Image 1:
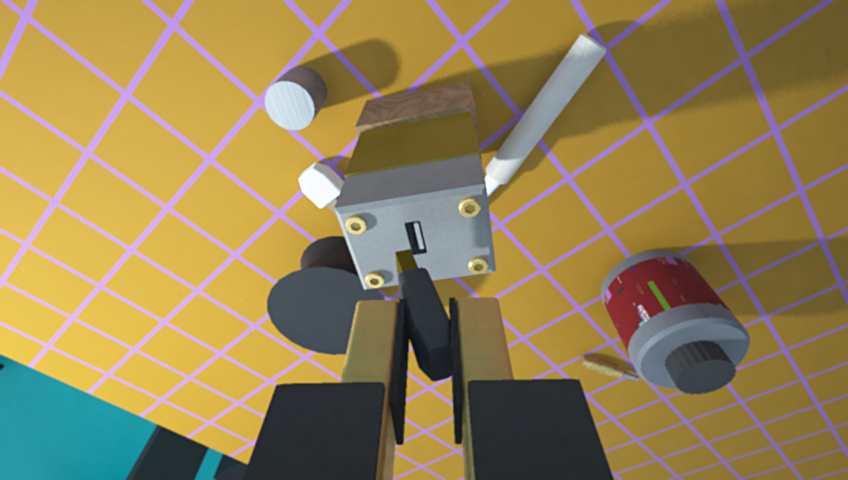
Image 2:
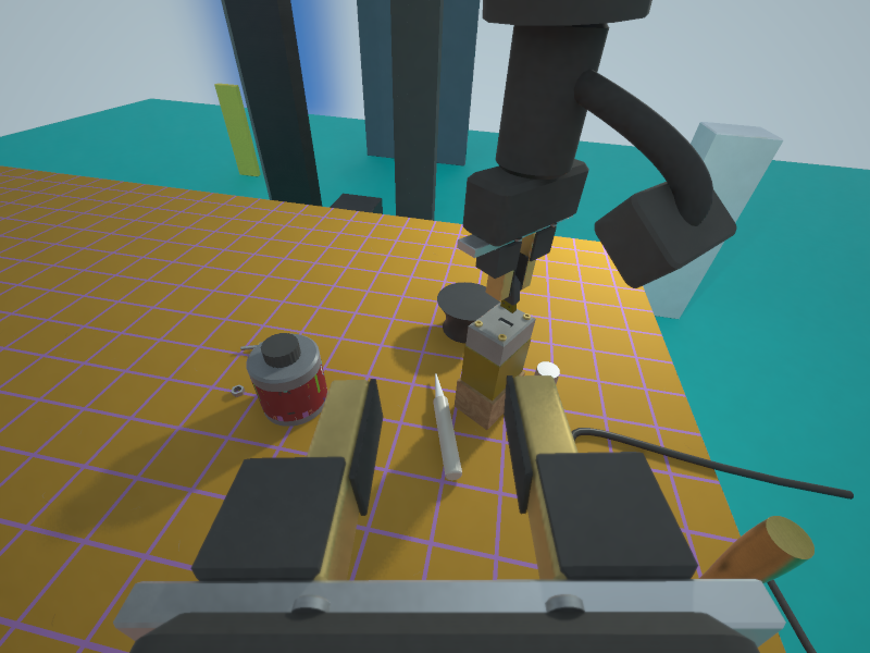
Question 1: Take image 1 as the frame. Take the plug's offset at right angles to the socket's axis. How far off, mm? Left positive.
3 mm
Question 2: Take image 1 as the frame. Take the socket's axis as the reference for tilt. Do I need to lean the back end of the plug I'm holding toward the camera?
No.
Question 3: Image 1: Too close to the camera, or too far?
Too far.
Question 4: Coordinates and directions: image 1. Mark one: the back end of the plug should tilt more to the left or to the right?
left
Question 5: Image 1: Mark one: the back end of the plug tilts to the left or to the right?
right
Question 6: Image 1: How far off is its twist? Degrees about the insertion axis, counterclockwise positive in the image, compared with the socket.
-8
